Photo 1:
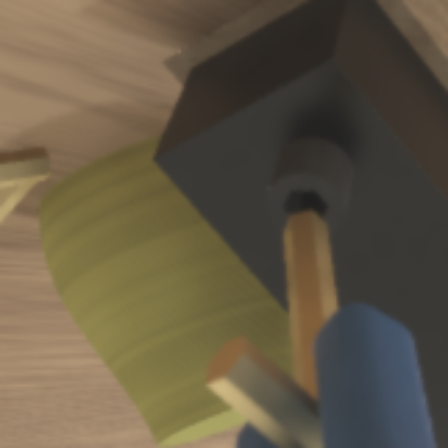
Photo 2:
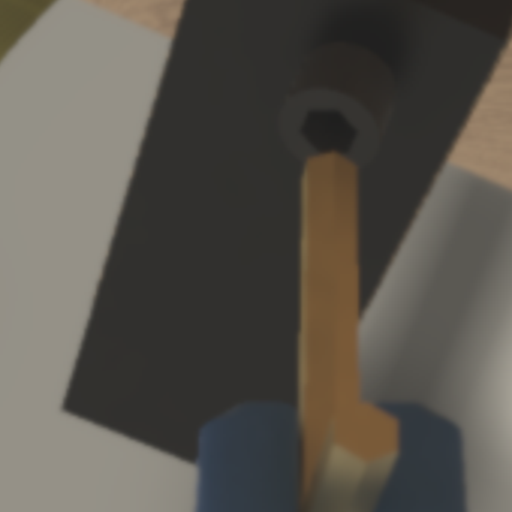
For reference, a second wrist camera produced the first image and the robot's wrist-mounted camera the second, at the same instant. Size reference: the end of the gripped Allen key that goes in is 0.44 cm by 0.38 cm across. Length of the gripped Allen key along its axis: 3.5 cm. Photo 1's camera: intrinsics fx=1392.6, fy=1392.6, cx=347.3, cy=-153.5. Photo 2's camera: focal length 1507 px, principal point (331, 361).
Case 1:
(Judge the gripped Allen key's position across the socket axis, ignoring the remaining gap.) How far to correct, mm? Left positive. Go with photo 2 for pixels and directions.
1.1 mm

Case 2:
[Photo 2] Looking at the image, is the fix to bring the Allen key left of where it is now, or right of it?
The fix is to bring it left.

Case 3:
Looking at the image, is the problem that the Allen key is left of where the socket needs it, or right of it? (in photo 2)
It's right of it.

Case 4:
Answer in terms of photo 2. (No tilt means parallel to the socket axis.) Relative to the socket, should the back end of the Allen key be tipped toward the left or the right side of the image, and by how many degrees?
Toward the left side, 15 degrees

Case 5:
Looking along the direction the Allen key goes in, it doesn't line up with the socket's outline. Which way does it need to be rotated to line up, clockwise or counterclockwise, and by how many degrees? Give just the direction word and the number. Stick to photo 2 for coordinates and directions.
clockwise 7

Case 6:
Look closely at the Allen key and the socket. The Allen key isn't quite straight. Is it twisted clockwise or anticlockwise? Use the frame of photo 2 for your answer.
anticlockwise

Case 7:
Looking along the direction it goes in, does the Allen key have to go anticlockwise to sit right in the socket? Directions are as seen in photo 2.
No
